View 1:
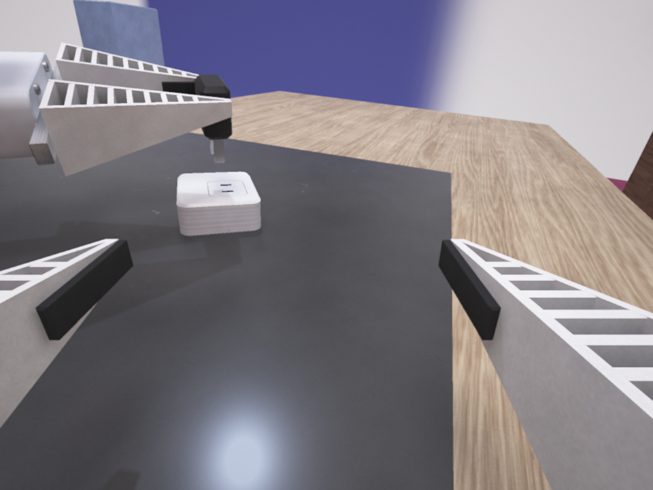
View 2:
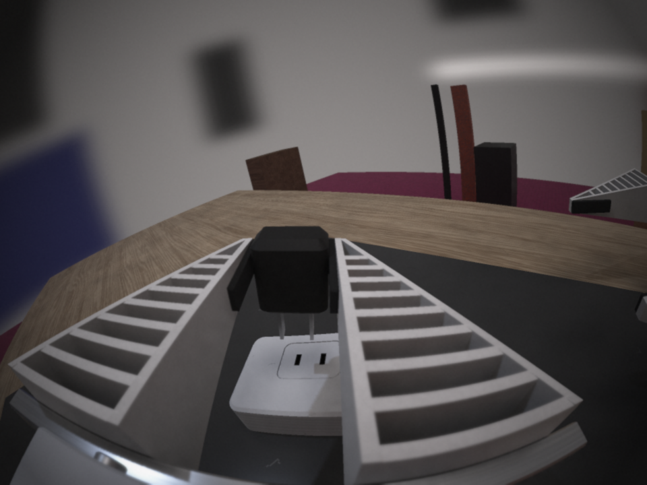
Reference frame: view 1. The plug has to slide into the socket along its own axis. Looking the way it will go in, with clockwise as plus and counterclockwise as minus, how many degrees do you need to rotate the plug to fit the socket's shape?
+6°

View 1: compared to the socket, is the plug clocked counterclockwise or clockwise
counterclockwise

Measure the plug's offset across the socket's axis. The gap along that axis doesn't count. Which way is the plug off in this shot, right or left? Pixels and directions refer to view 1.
It's off to the left.

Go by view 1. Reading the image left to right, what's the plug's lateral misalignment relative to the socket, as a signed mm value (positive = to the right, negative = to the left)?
-4.6 mm

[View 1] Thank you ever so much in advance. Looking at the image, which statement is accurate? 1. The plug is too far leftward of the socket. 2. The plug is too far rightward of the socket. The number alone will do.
1

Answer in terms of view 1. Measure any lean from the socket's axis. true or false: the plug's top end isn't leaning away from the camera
true
